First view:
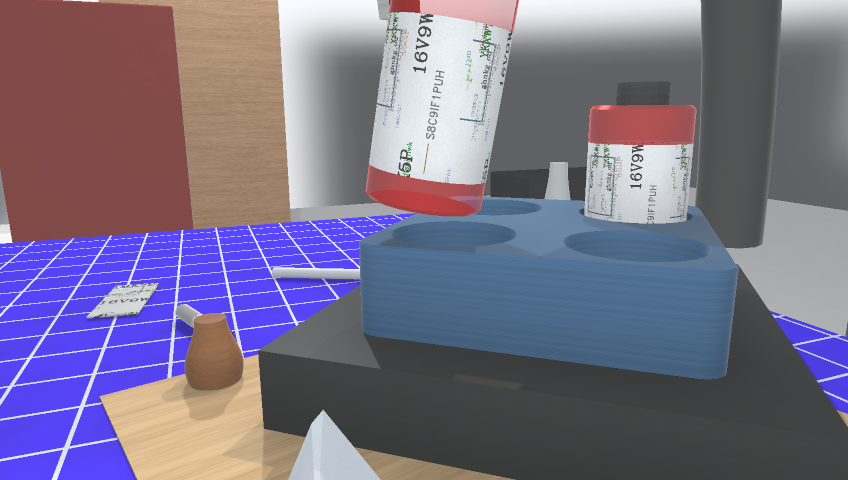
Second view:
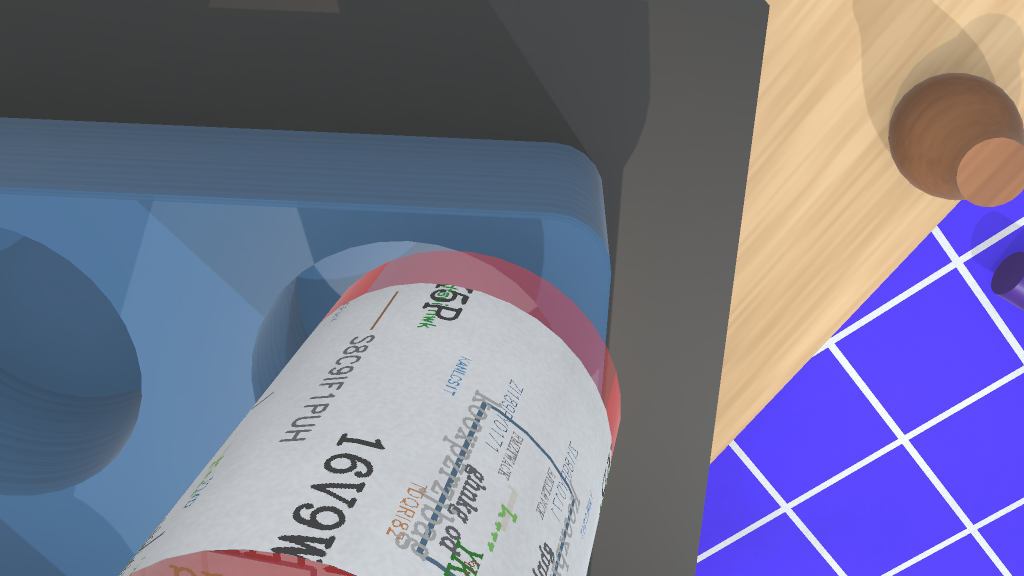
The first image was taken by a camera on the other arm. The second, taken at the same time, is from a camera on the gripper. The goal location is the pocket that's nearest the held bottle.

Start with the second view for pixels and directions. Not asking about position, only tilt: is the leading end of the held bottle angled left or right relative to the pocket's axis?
right
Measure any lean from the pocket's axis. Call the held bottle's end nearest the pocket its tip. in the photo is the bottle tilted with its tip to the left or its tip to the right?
right
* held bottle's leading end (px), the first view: (422, 202)
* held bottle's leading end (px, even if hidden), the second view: (467, 388)
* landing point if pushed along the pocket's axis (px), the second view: (473, 346)
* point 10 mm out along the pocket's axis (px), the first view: (453, 212)
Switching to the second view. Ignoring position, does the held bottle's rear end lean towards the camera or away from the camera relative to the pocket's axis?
away
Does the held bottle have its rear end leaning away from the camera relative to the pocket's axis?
yes
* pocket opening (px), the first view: (453, 232)
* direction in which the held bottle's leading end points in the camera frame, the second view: [0.20, -0.42, 0.88]
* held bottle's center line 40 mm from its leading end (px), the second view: (400, 528)
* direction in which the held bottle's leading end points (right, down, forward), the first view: [-0.15, 0.96, 0.25]
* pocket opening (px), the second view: (408, 387)
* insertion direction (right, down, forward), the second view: [0.04, -0.42, 0.91]
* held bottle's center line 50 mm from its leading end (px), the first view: (439, 94)
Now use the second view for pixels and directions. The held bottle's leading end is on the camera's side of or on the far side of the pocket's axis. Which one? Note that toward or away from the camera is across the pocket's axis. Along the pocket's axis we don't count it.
camera's side
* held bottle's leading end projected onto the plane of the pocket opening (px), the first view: (423, 235)
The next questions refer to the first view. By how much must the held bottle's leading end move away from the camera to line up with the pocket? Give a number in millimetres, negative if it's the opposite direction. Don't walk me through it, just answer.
5.2
